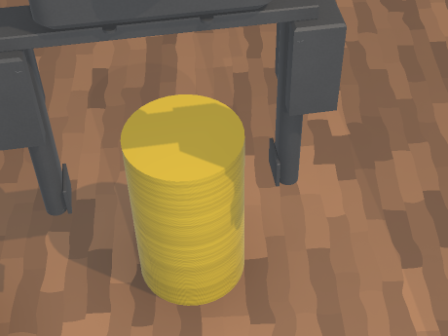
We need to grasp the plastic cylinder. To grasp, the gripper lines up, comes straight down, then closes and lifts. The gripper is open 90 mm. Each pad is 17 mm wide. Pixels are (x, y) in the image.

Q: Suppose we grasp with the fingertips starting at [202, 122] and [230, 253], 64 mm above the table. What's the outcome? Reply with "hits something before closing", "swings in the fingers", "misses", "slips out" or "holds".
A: holds
